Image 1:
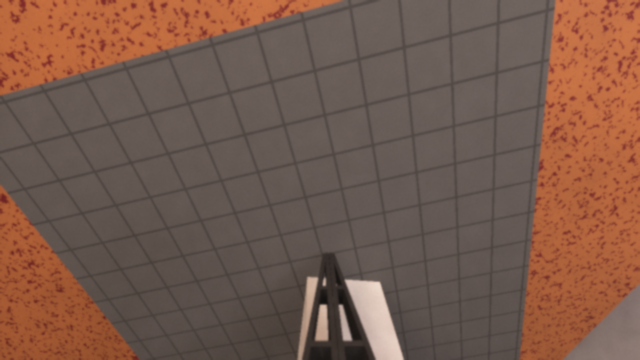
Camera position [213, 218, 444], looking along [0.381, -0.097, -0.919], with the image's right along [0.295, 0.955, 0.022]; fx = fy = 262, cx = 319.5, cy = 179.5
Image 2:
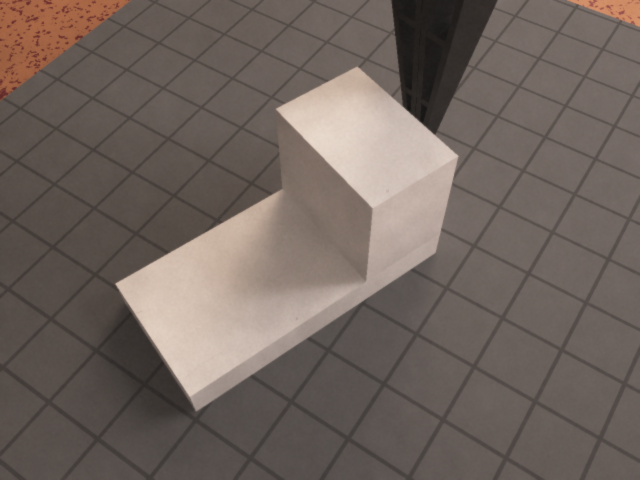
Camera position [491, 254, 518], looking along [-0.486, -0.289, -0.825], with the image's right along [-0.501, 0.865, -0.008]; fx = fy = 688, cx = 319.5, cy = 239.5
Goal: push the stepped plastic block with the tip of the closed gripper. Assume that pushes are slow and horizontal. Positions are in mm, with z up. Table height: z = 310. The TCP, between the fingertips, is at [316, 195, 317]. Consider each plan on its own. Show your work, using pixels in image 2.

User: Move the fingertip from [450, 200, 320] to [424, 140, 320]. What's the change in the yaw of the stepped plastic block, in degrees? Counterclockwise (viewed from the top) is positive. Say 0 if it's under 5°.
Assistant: Center of mass: [322, 220]
Path: [234, 448] to [130, 292]
Looking along the push, its line passes 64 mm left of the center of mass.
Pushing on the left turns it clockwise.
Answer: -33

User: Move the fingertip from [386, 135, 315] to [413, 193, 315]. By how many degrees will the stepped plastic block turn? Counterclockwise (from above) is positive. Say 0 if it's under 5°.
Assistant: Center of mass: [322, 220]
Path: [187, 213] to [282, 344]
Looking along the push, its line passes 33 mm right of the center of mass.
Pushing on the right turns it counterclockwise.
Answer: 48

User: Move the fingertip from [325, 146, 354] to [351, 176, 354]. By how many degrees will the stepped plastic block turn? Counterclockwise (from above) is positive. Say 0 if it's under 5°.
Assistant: Center of mass: [322, 220]
Path: [294, 42] to [333, 118]
Looking along the push, its line passes 12 mm left of the center of mass.
Pushing on the left turns it clockwise.
Answer: -6
